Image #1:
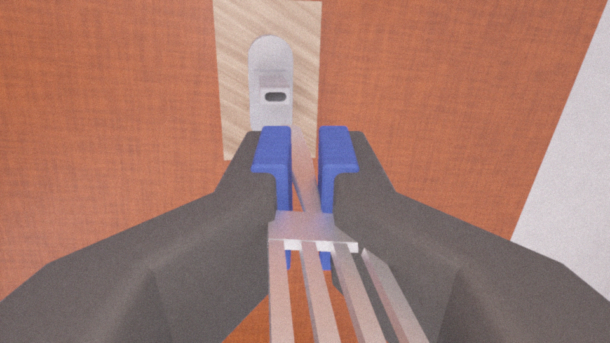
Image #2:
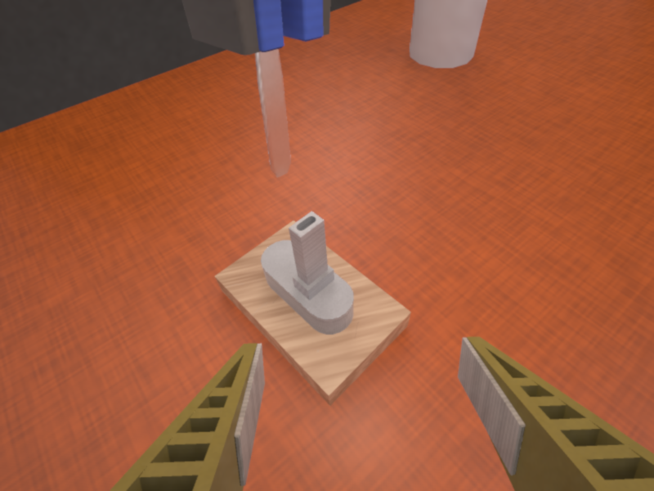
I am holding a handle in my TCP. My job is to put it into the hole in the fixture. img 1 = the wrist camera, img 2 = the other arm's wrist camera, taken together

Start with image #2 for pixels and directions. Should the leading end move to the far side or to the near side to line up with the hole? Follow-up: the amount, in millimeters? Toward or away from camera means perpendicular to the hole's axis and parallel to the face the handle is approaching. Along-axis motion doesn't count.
Near side, 3.2 mm
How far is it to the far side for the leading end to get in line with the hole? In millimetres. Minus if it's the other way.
-3.2
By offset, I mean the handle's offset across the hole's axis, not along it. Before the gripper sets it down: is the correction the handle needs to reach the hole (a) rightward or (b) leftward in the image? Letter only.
a
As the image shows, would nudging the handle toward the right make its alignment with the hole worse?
No
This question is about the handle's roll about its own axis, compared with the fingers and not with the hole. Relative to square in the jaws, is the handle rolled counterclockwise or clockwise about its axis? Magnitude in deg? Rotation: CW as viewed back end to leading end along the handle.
Clockwise, 7°
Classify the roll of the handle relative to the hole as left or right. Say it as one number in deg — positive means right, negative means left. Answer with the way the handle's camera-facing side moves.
-6
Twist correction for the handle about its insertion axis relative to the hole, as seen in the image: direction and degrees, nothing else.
counterclockwise 6°
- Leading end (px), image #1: (289, 126)
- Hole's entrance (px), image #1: (275, 96)
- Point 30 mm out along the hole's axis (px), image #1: (281, 114)
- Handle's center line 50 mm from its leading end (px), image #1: (303, 177)
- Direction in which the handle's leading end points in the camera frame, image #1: [-0.11, -0.37, 0.92]
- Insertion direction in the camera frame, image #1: [-0.14, -0.40, 0.91]
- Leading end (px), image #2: (282, 173)
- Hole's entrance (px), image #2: (306, 223)
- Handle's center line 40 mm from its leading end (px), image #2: (268, 64)
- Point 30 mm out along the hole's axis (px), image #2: (298, 165)
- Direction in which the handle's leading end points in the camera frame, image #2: [0.00, 0.63, 0.78]
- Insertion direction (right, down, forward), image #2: [0.04, 0.63, 0.78]
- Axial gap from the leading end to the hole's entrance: 24.8 mm
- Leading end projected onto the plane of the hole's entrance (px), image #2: (290, 220)
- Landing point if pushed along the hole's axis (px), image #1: (283, 110)
